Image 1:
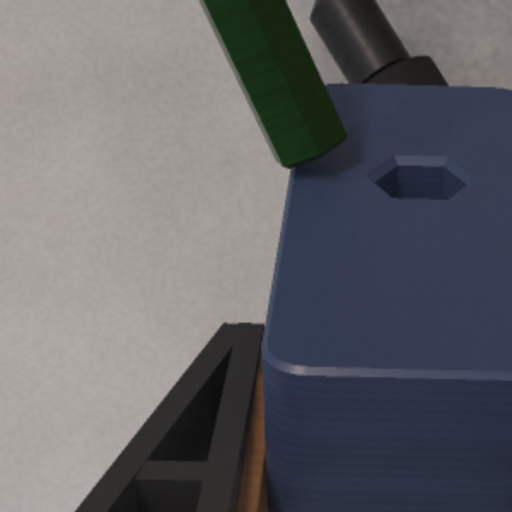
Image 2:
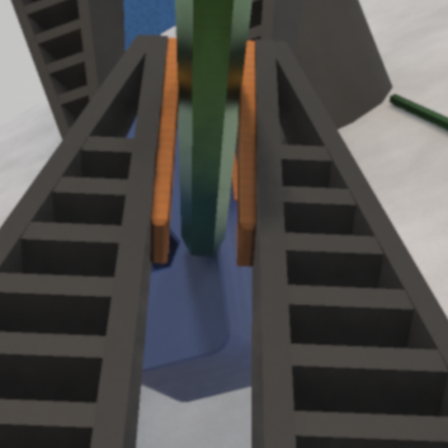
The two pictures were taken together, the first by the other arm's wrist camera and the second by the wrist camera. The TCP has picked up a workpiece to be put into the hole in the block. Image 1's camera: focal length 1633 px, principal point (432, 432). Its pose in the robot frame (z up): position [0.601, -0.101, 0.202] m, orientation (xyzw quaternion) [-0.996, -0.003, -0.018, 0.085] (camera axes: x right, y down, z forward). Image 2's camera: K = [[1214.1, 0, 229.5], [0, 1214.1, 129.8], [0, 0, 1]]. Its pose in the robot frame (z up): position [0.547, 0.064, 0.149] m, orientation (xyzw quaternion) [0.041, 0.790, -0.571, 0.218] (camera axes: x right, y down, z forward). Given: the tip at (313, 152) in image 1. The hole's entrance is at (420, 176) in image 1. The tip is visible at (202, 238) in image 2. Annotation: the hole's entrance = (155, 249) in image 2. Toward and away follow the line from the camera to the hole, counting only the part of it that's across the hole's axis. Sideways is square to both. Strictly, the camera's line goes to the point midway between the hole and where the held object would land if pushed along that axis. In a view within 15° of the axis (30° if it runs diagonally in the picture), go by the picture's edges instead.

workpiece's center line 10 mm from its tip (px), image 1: (244, 6)
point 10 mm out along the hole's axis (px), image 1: (424, 27)
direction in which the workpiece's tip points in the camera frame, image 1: [0.39, 0.83, 0.40]
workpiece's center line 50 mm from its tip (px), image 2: (209, 87)
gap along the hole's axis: 1.1 mm
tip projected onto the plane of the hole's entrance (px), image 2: (206, 241)
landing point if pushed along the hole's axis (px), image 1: (313, 167)
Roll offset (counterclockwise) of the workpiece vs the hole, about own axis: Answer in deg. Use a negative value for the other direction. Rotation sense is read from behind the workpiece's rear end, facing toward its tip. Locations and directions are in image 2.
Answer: -11
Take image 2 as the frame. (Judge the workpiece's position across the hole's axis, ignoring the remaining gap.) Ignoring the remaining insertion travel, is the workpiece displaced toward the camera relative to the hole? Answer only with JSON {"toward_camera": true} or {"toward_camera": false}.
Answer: {"toward_camera": true}
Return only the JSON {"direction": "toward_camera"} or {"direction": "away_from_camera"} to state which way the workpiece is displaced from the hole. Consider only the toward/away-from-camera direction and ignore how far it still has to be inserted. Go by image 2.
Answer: {"direction": "toward_camera"}
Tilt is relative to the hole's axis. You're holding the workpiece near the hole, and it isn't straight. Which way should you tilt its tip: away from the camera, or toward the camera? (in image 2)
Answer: toward
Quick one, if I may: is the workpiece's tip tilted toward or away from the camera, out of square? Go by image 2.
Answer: Away
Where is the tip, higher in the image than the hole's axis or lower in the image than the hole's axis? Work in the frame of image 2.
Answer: higher
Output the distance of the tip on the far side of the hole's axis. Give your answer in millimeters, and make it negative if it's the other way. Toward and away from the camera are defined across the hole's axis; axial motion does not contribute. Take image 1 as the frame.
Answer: 1.1
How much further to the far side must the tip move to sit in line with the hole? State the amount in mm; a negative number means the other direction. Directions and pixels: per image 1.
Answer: -1.1
